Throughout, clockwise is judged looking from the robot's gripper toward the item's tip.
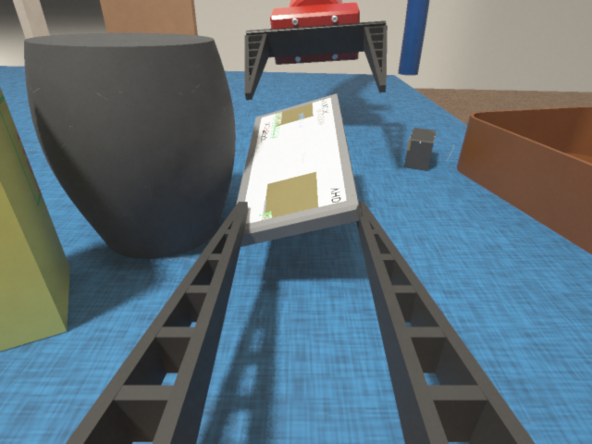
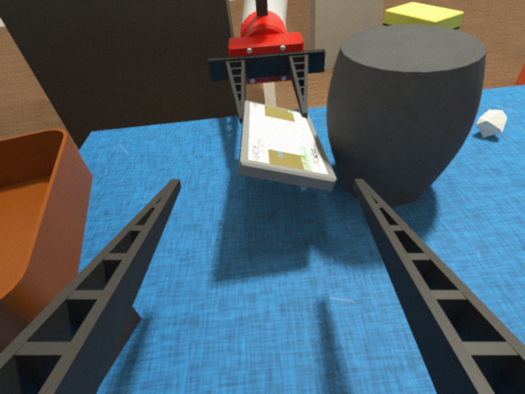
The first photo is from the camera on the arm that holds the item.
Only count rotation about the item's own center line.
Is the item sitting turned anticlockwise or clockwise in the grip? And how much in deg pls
Anticlockwise, 17°

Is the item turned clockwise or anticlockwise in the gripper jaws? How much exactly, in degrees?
Anticlockwise, 17°

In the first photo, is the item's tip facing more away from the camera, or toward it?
Away
